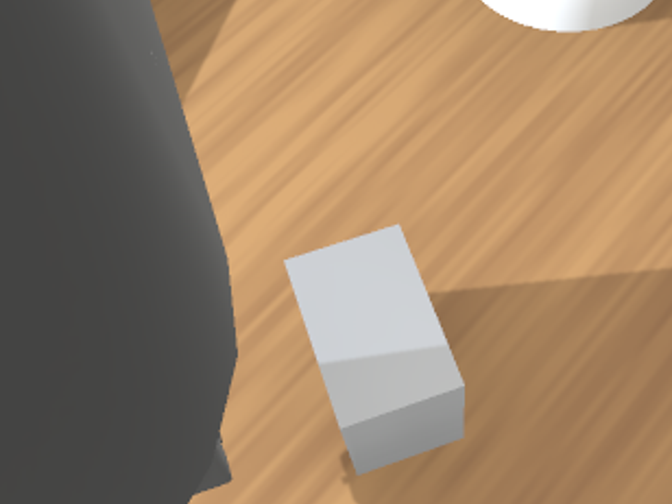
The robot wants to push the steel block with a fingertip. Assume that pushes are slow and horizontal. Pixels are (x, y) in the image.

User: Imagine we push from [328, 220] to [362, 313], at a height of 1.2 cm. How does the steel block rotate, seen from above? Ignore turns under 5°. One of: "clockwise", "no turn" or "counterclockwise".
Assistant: no turn
